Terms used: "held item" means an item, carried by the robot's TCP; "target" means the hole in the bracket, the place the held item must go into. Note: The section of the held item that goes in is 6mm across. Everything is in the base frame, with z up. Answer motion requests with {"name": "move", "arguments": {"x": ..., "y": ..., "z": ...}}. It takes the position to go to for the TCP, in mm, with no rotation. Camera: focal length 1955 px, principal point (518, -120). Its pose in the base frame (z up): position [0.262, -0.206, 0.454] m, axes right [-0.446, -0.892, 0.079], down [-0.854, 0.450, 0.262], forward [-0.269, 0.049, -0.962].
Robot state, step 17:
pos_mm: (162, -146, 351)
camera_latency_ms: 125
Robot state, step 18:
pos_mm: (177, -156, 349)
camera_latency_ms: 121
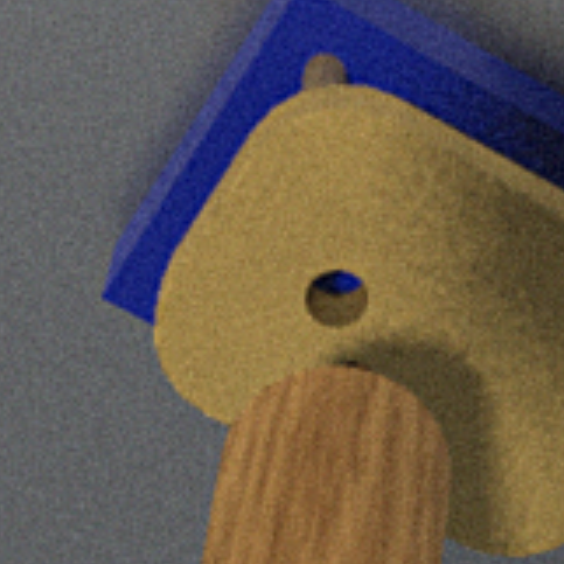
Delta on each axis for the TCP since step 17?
(15, -10, -2)
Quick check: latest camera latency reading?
121 ms
